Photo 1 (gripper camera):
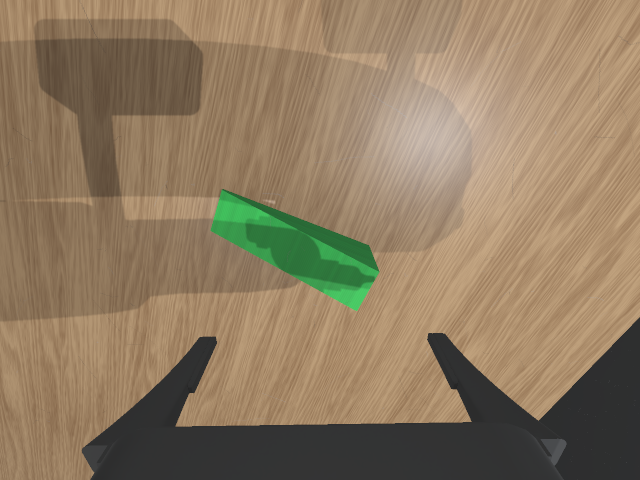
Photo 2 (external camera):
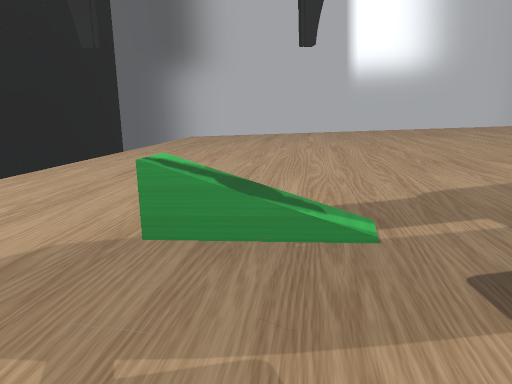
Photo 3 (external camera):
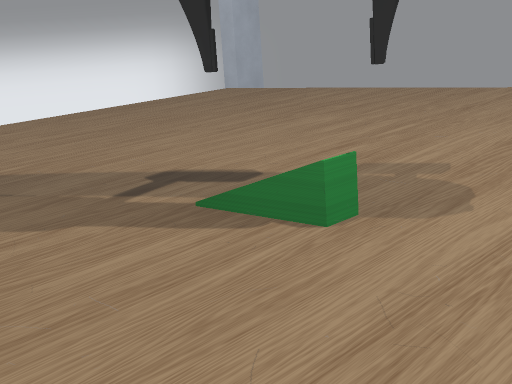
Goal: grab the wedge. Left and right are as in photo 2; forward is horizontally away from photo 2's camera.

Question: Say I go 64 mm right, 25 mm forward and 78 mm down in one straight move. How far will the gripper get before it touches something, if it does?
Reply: About 82 mm
